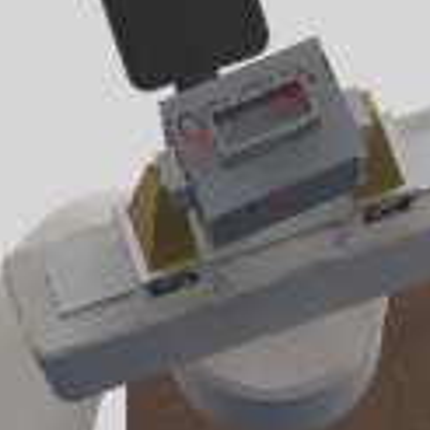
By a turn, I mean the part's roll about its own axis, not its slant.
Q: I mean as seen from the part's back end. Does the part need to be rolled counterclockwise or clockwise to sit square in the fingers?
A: Counterclockwise
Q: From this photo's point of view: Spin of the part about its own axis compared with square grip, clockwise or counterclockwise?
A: Counterclockwise
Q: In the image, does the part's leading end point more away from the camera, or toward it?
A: Toward
